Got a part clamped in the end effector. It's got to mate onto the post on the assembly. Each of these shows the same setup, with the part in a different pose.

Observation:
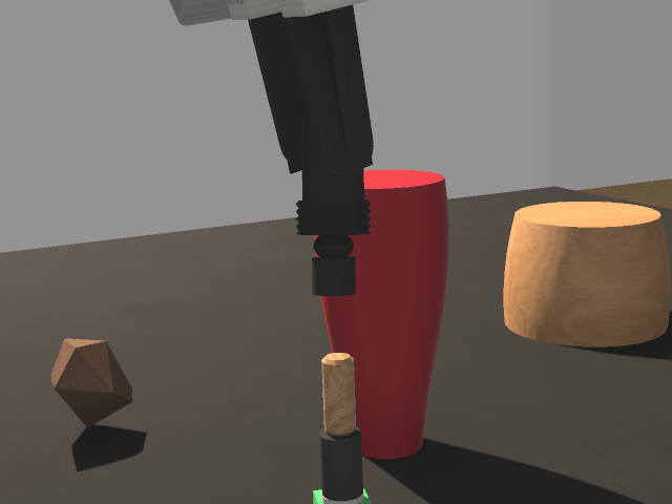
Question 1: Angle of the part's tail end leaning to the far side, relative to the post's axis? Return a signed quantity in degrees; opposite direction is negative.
9
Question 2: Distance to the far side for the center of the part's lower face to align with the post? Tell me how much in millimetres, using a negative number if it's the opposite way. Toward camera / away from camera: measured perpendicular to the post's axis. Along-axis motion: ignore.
-1.7
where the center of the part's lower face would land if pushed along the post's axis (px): (336, 355)
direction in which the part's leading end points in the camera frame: [0.01, 1.00, 0.05]

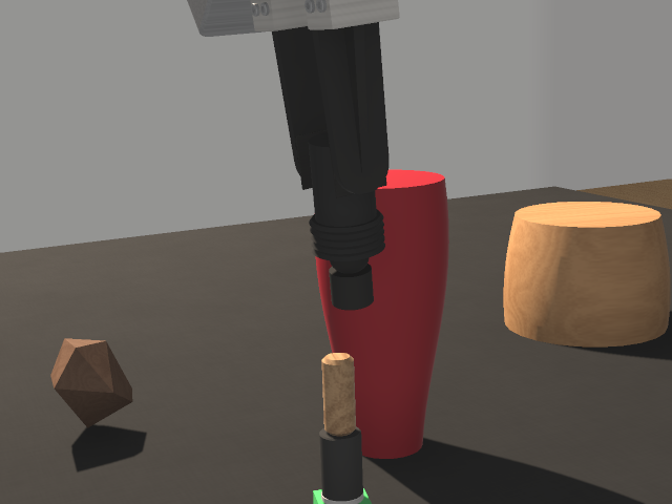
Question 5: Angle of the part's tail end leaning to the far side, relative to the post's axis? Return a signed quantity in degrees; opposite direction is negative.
-9
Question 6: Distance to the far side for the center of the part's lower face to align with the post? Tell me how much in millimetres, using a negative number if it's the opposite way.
-13.3
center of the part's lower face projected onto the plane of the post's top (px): (354, 345)
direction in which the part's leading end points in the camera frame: [0.08, 0.93, 0.36]

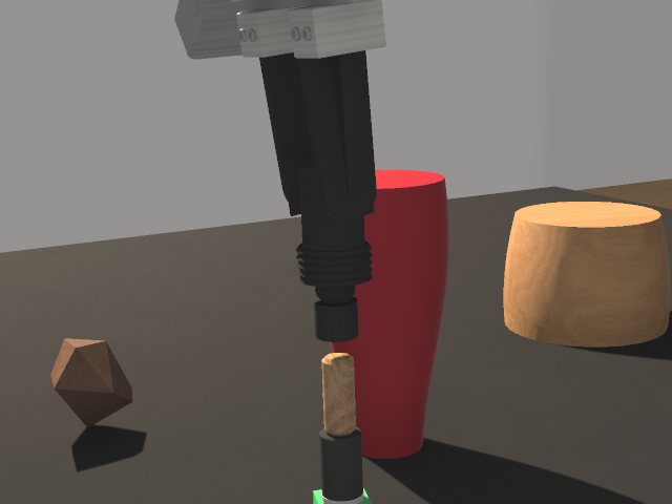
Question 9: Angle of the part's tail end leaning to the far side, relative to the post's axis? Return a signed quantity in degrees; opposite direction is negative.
0
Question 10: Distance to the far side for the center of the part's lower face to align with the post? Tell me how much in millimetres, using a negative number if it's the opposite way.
0.0
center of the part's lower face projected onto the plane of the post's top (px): (337, 356)
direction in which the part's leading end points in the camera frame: [0.03, 0.98, 0.22]

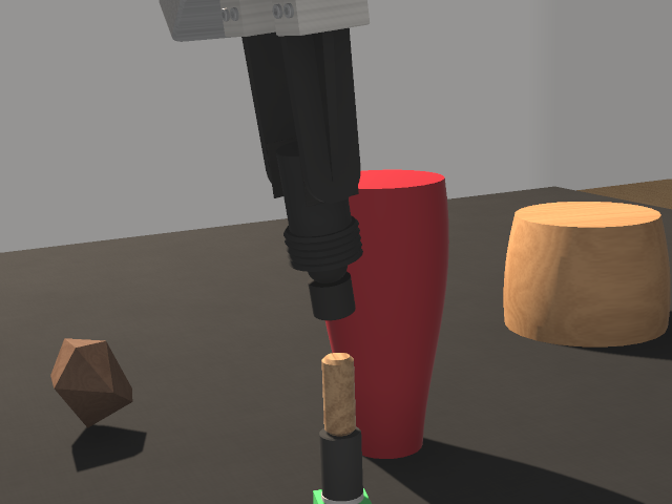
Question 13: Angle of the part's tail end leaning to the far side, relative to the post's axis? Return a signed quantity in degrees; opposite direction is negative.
-8
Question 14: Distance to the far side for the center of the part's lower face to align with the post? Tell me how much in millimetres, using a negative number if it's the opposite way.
-4.6
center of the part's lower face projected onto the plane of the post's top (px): (335, 352)
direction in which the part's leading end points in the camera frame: [0.15, 0.92, 0.35]

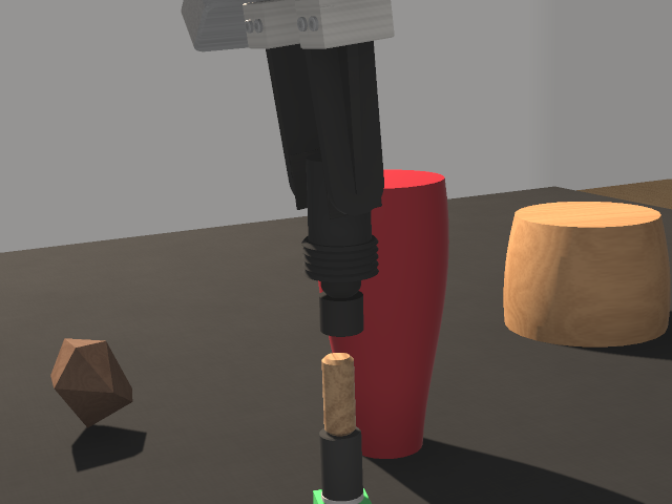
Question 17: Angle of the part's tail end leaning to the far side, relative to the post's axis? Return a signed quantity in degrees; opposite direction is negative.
-2
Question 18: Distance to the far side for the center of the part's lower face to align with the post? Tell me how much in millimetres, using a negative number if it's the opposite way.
3.2
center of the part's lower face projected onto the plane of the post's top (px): (342, 358)
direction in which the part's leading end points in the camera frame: [0.02, 0.97, 0.25]

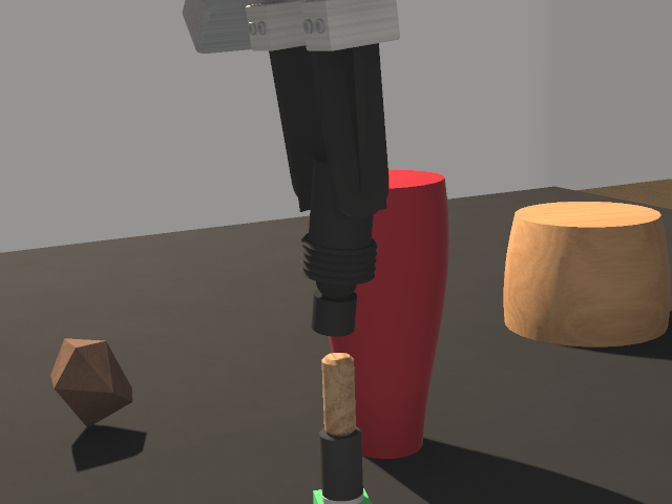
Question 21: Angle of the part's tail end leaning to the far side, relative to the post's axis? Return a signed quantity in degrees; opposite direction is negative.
-5
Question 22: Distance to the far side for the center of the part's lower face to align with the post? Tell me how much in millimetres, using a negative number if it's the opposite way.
-0.6
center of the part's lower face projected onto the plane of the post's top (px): (333, 356)
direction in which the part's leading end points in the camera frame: [-0.07, 0.95, 0.30]

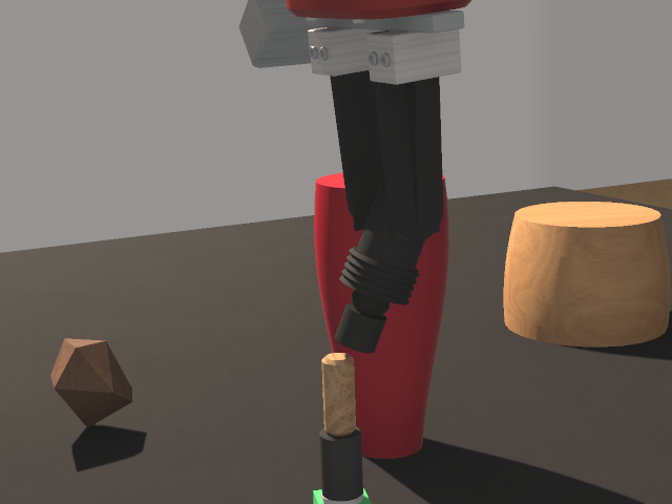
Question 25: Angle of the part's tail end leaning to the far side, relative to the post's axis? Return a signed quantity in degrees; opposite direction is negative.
2
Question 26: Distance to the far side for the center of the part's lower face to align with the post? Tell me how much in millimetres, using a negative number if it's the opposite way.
-4.7
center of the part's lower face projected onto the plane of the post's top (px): (354, 352)
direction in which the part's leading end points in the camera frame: [-0.33, 0.93, 0.17]
